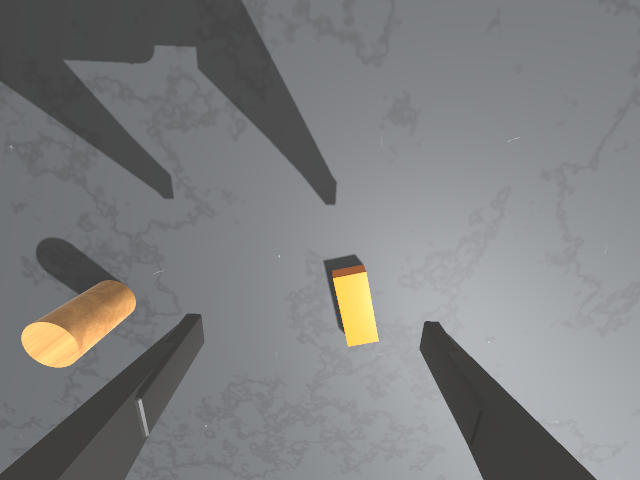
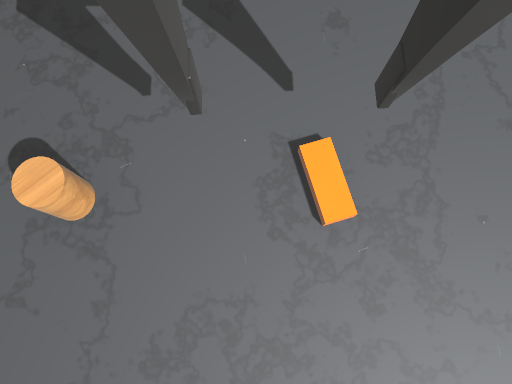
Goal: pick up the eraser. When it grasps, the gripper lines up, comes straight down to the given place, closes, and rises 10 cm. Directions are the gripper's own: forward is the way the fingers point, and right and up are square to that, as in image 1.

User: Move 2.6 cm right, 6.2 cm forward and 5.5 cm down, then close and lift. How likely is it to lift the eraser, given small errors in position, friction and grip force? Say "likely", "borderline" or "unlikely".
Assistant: borderline

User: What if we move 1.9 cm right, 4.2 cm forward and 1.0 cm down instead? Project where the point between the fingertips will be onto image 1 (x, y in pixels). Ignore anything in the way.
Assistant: (349, 299)

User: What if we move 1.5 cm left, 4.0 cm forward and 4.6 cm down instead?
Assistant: (286, 353)

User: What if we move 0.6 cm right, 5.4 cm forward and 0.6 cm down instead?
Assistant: (324, 283)

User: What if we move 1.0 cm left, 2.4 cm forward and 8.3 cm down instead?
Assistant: (291, 428)
